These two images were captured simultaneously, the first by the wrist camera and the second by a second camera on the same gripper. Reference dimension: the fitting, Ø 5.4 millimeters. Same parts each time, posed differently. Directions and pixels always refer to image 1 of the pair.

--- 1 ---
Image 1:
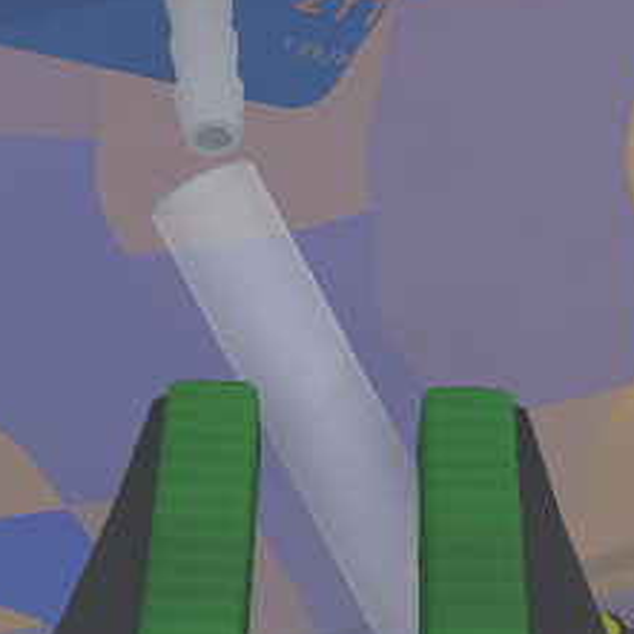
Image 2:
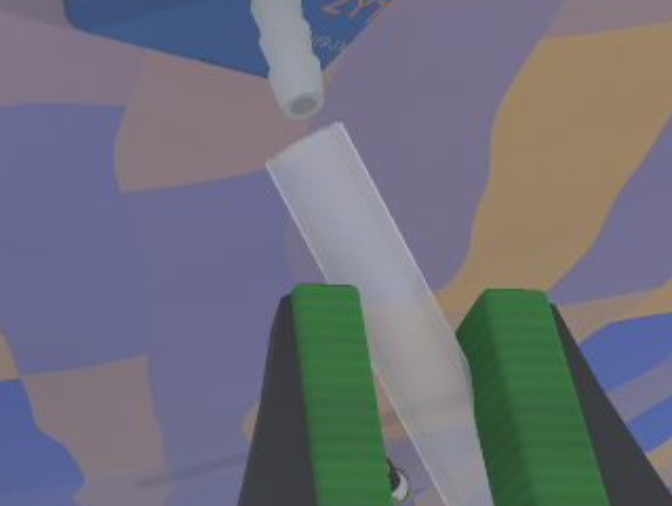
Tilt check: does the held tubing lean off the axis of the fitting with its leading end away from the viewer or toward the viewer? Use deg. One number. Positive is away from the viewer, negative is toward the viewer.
-22
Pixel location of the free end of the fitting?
(213, 138)
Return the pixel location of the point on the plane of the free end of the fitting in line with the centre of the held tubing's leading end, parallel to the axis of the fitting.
(195, 136)

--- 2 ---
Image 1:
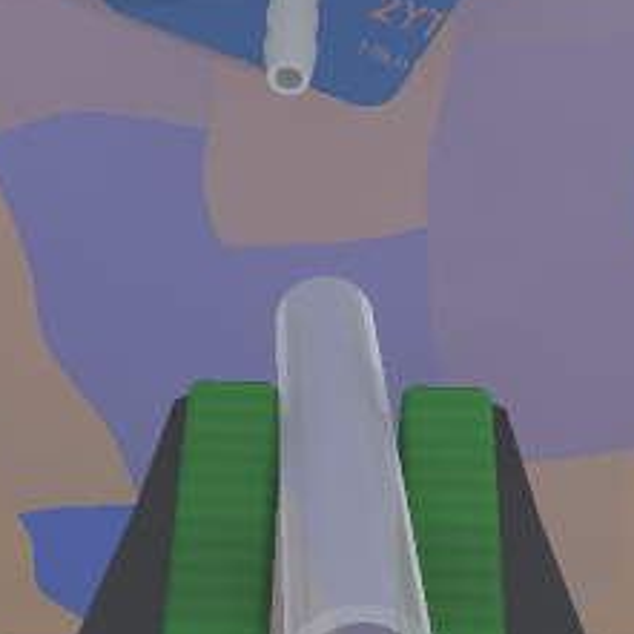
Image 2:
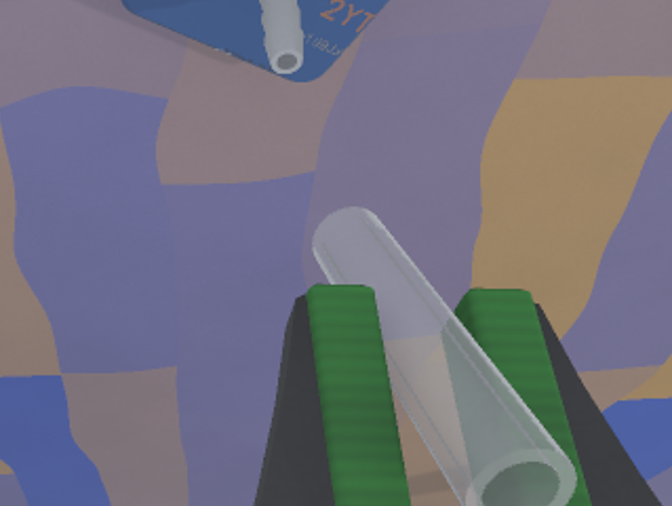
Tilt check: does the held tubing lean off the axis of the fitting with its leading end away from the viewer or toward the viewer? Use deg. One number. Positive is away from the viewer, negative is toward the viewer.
26
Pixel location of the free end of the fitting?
(288, 78)
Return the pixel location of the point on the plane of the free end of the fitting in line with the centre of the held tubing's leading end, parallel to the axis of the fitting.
(333, 82)

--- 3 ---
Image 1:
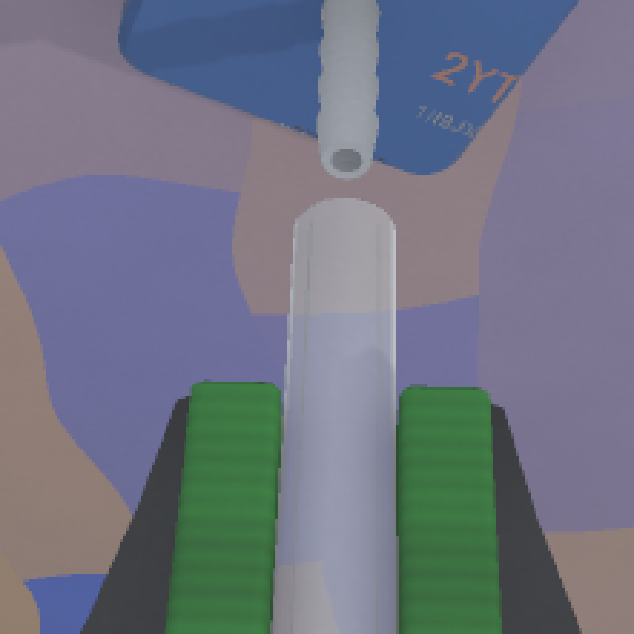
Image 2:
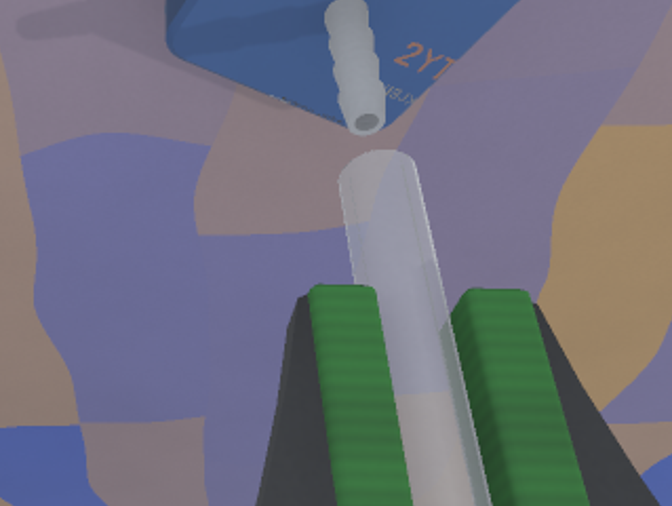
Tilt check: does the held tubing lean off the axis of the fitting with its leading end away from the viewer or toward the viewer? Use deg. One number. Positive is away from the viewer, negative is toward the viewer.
0
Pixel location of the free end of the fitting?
(346, 160)
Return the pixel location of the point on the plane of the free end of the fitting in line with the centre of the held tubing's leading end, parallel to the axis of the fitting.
(346, 160)

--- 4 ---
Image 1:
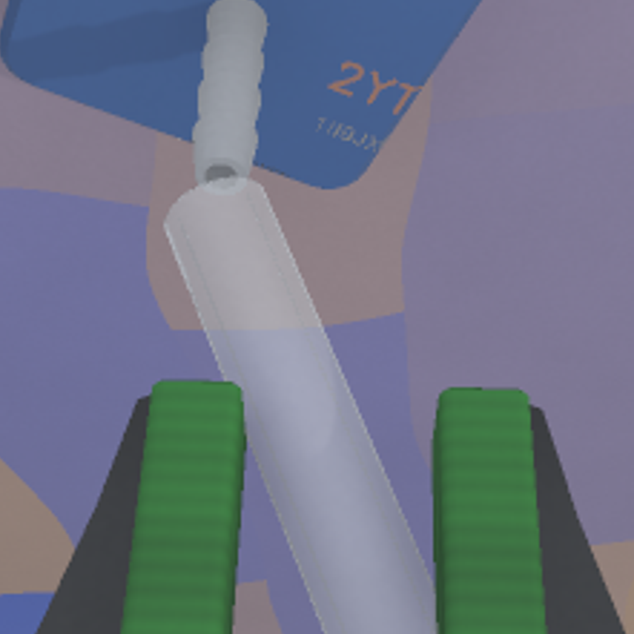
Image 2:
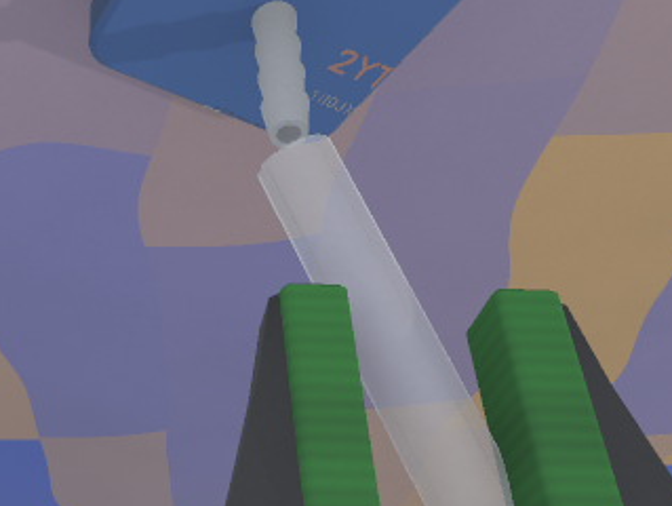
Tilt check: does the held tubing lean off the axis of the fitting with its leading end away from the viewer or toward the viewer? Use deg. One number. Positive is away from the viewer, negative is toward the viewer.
-10
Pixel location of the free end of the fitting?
(221, 176)
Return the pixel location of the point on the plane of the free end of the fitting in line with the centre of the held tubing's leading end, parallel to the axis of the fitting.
(218, 166)

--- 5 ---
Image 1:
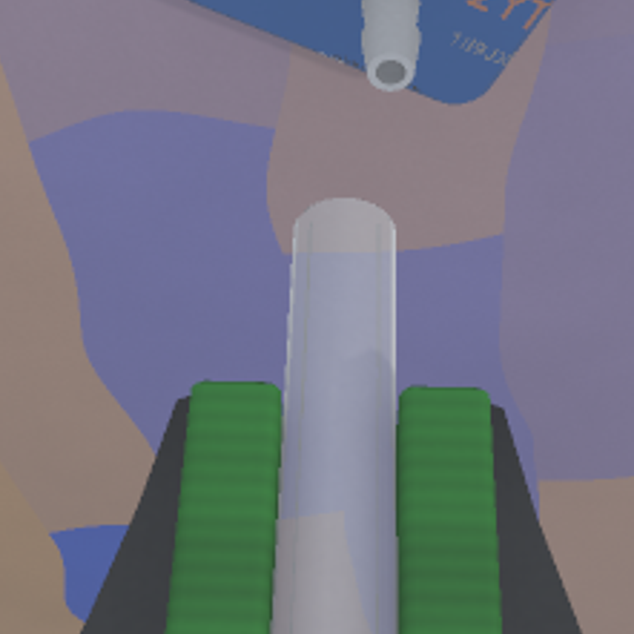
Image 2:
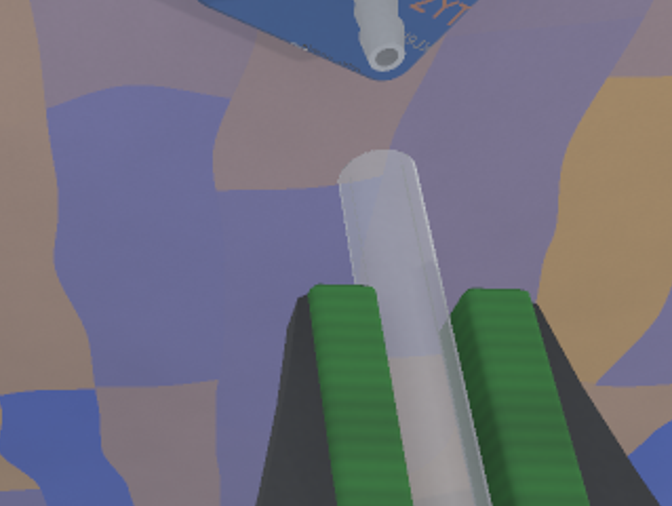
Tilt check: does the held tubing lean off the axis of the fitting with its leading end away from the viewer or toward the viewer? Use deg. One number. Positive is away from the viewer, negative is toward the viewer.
0
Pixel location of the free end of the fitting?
(390, 72)
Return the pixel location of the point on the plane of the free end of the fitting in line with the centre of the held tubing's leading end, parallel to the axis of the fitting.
(348, 77)

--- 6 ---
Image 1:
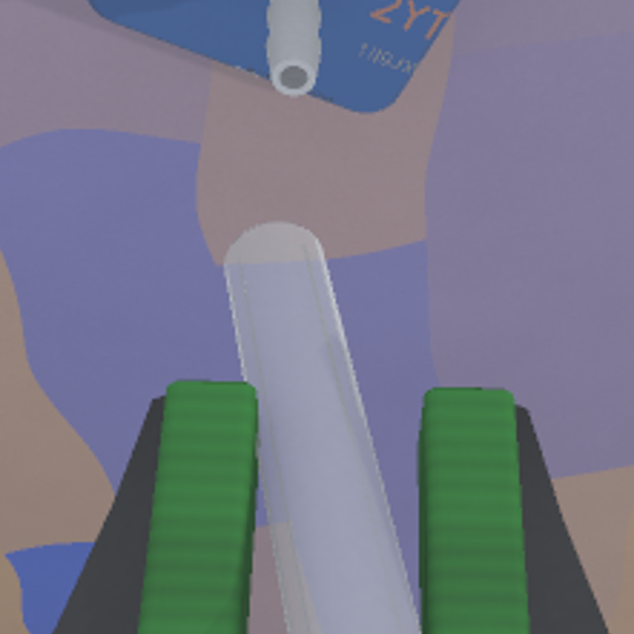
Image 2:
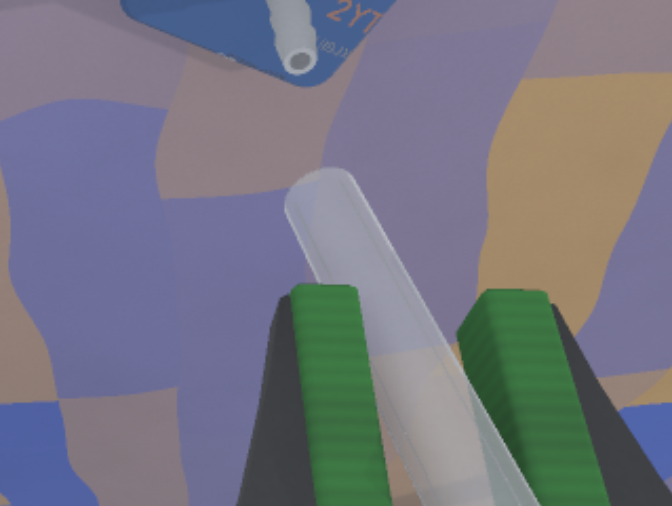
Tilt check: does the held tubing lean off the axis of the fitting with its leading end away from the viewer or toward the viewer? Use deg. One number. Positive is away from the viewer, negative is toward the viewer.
7
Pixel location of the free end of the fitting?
(293, 77)
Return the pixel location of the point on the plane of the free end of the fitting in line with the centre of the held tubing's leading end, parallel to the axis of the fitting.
(276, 69)
